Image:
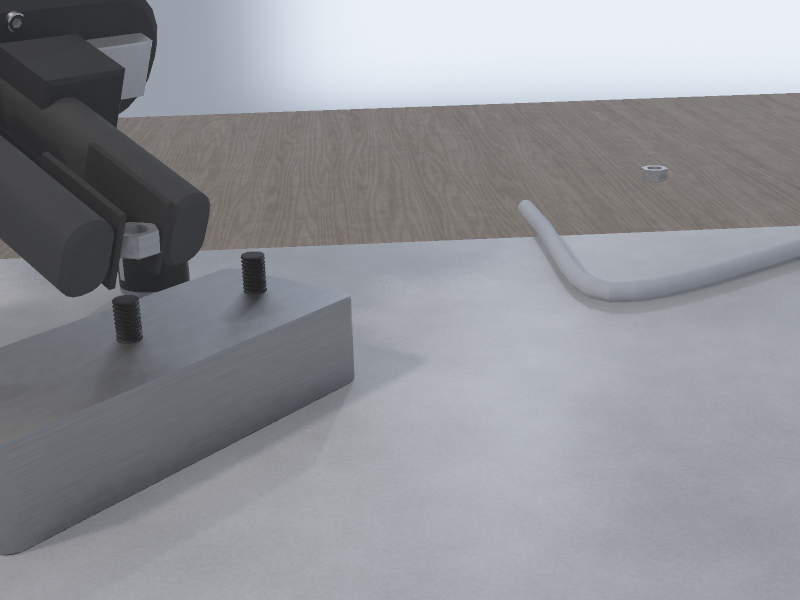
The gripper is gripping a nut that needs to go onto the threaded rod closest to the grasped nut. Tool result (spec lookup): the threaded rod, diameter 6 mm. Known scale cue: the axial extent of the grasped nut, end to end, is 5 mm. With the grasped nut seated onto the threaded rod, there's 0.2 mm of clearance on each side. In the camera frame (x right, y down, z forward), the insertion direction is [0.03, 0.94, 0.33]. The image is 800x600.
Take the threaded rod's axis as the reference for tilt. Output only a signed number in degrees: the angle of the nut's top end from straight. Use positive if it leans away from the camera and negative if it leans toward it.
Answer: -3
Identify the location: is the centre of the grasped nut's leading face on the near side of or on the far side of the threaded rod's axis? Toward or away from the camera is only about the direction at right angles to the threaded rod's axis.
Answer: Near side
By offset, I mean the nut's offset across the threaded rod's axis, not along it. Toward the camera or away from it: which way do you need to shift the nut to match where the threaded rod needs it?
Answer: Away
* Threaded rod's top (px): (125, 298)
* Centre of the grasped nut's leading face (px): (135, 251)
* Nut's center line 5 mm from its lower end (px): (133, 229)
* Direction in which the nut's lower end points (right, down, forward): [-0.01, 0.93, 0.37]
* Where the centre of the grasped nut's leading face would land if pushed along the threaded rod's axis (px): (140, 299)
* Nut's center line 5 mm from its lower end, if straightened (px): (133, 229)
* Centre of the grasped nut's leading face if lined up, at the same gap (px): (120, 251)
